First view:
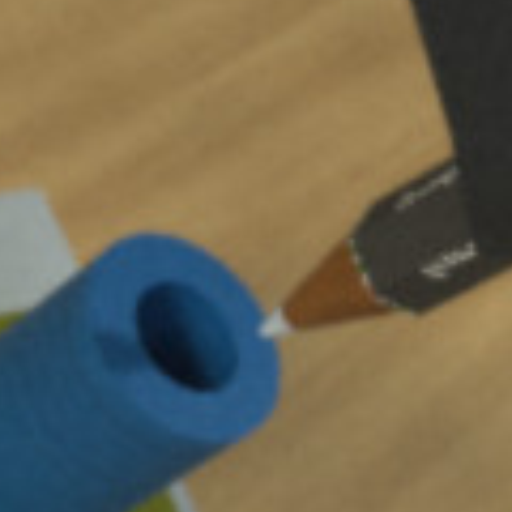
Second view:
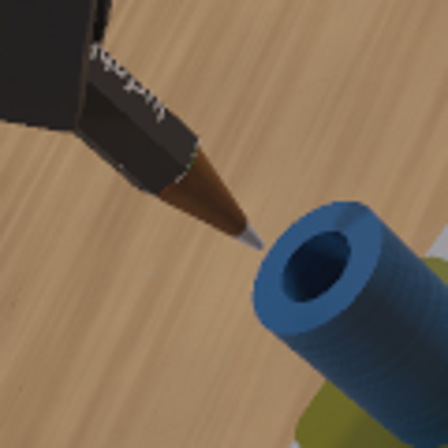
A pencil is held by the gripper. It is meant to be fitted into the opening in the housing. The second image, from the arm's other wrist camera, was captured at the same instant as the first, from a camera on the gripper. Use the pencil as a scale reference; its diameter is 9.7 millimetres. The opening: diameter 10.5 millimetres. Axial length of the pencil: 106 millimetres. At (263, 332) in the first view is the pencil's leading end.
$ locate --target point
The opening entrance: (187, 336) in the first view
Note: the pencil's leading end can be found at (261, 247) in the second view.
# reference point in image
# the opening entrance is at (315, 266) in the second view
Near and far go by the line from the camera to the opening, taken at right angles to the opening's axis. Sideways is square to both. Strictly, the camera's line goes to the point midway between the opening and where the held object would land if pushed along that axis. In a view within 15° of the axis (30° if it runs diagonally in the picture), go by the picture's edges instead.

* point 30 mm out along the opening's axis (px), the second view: (159, 124)
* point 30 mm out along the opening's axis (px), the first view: (410, 176)
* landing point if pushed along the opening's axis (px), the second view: (292, 274)
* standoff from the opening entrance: 6 mm
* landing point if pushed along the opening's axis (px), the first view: (220, 362)
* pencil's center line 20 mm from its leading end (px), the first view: (420, 246)
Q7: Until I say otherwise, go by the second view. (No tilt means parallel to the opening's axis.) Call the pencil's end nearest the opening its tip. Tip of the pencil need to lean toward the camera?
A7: No
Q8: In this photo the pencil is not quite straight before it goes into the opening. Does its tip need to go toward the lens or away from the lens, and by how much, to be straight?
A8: Away from the lens, 5°
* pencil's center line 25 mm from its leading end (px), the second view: (122, 122)
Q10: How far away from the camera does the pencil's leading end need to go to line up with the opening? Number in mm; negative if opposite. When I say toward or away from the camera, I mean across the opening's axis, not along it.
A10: -2
